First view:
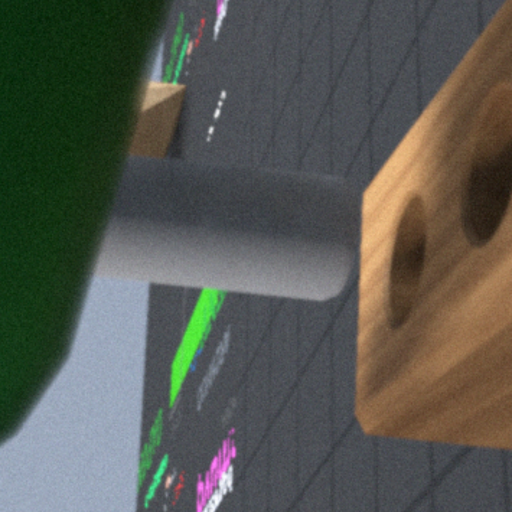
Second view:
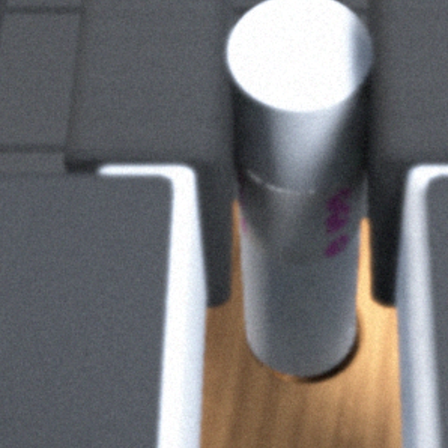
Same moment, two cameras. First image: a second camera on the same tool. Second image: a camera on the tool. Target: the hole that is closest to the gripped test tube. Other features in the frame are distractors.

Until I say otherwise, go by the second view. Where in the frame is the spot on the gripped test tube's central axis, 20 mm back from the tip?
(300, 224)

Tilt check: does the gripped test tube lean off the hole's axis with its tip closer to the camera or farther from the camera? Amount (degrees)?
1° farther

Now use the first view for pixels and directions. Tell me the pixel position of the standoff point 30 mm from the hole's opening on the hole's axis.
(61, 227)

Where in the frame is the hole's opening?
(403, 259)

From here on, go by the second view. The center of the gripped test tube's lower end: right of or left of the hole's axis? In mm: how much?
1 mm left

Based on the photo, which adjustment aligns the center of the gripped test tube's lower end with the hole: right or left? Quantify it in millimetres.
1 mm right

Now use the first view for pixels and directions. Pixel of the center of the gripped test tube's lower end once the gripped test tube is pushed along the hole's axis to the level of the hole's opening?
(415, 246)

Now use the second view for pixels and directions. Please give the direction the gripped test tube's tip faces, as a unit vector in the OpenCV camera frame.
[0.00, 0.63, 0.78]

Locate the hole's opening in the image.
(306, 330)

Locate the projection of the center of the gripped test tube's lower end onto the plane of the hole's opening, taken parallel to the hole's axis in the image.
(300, 359)

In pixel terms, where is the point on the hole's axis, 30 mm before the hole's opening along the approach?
(308, 164)

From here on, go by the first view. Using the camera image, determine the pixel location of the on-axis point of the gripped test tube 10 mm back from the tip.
(224, 227)

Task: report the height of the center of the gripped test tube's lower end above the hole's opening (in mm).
6

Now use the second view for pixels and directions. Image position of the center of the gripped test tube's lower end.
(300, 329)

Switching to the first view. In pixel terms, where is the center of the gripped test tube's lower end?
(341, 240)

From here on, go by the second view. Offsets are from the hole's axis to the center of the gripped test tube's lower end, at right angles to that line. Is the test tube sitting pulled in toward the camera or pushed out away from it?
Pulled in toward the camera, 3 mm.

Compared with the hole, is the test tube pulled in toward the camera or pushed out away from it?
Pulled in

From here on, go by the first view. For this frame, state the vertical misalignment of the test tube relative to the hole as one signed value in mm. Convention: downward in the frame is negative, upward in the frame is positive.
+1 mm
